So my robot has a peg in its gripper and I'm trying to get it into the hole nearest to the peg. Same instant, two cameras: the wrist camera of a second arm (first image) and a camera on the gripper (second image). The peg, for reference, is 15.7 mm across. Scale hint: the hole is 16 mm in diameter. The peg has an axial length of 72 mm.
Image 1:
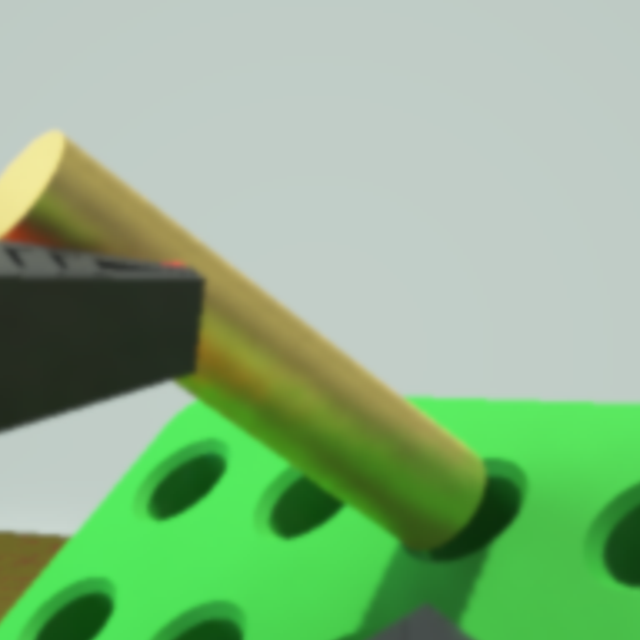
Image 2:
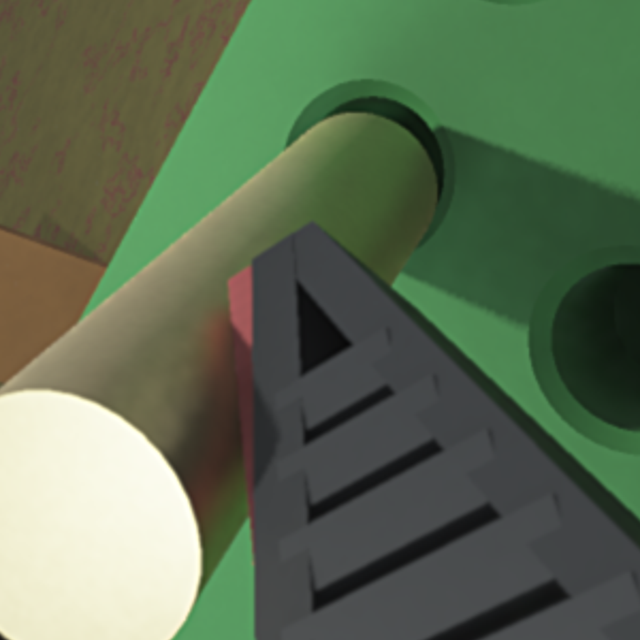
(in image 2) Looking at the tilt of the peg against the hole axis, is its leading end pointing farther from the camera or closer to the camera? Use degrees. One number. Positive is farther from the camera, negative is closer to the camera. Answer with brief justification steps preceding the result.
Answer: Leading end at (360, 187)
50 mm back along its center line: (200, 371)
If it were straight, that would be at (91, 204)
The difference has a component of 85.4 px closer to the camera
At about 12.11 px/mm, that's 85.4 / 12.11 = 7.1 mm
Its rear end leans asin(7.1 / 50) = 8° that way, so its leading end points farther from the camera
=> 8
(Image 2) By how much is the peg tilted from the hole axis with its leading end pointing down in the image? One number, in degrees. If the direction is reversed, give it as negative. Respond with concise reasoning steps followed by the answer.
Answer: Leading end at (360, 187)
50 mm back along its center line: (200, 371)
If it were straight, that would be at (91, 204)
The difference has a component of 170.1 px down in the image
At about 14.42 px/mm, that's 170.1 / 14.42 = 11.8 mm
Its rear end leans asin(11.8 / 50) = 14° that way, so its leading end points up in the image
=> -14
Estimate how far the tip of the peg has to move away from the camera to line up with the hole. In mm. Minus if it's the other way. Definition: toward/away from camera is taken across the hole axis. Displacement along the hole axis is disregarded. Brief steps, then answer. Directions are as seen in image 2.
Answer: Image 2: leading end at (360, 187), hole at (365, 170)
Image 1: leading end at (439, 498), hole at (463, 508)
Let g be the gap along the axis, d the offset away from image 2's camera, and s the offset downward in image 2
s ≈ 1.7 mm
In image 2 it looks 0.6 mm out along the axis: 0.38 g + 0.93 d - 0.01 s = 0.6
In image 1 it looks 2.9 mm out along the axis: 0.81 g + 0.55 d + 0.19 s = 2.9
Solving: g = 3.8 mm, d = -0.9 mm
=> 0.9
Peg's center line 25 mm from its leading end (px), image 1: (312, 404)
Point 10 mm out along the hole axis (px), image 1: (429, 458)
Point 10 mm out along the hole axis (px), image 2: (327, 172)
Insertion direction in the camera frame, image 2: [0.53, 0.06, 0.84]
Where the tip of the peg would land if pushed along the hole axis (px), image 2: (374, 186)
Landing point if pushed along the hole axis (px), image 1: (452, 517)
